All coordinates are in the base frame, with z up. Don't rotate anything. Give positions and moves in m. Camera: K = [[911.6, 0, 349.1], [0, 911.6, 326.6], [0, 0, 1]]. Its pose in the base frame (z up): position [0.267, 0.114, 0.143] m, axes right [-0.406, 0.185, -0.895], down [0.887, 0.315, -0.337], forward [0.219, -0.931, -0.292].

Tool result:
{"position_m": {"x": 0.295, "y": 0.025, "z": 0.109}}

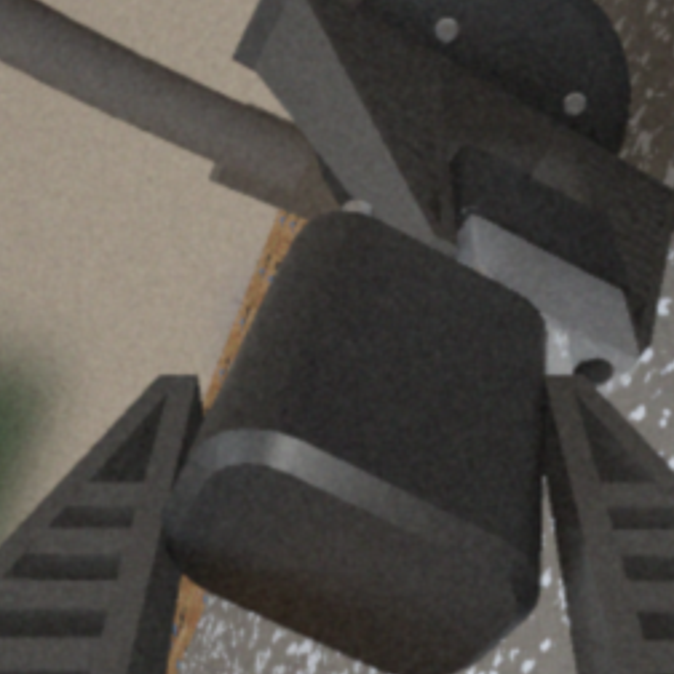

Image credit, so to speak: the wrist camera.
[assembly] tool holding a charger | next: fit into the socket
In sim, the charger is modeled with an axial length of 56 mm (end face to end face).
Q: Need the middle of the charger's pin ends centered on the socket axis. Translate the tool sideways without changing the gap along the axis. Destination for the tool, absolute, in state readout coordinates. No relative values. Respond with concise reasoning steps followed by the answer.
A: Now at {"x": 0.295, "y": 0.025, "z": 0.109}
Move by {"x": 0.008, "y": -0.002, "z": -0.025}
x: 0.295 + 0.008 = 0.303
y: 0.025 - 0.002 = 0.023
z: 0.109 - 0.025 = 0.084
Answer: {"x": 0.303, "y": 0.023, "z": 0.084}
